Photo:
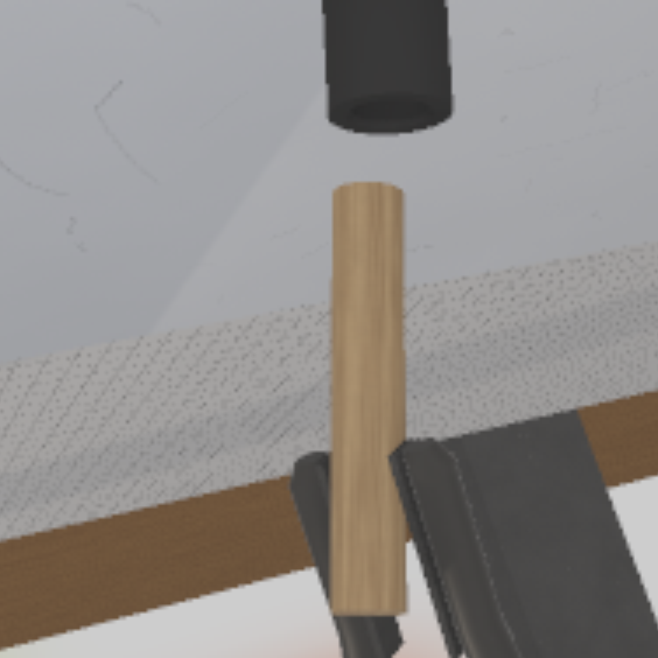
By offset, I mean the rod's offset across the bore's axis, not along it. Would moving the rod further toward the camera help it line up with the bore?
Yes
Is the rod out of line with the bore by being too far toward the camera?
No
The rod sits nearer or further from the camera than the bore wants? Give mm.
Further, 3.1 mm.
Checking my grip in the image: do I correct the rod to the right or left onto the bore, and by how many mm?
Right, 2.5 mm
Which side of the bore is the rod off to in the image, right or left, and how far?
Left, 2.5 mm
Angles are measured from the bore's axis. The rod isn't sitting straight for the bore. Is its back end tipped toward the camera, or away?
Toward
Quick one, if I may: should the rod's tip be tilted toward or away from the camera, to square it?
Toward
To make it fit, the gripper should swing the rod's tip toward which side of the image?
Left
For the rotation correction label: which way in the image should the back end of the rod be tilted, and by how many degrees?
Right, 3°
